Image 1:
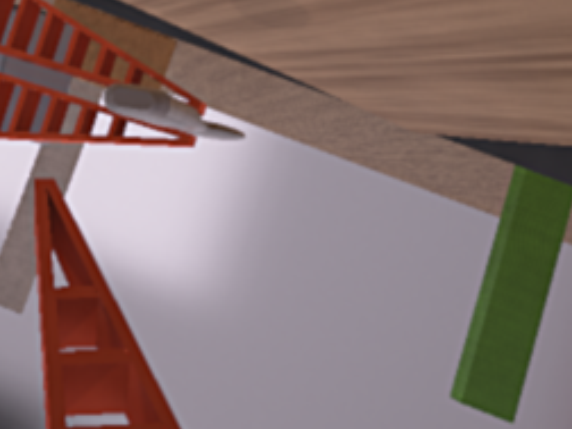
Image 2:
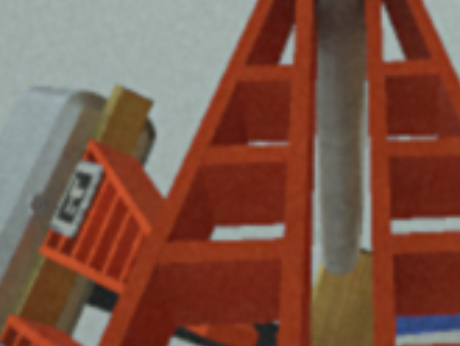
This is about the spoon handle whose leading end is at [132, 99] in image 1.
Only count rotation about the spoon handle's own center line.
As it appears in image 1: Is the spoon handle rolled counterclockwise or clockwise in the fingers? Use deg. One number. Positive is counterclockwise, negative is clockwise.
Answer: 8
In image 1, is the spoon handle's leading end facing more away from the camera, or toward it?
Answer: toward
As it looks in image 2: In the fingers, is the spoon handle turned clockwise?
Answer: yes
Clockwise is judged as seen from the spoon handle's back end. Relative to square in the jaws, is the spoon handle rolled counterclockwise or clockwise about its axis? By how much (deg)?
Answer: clockwise, 8°
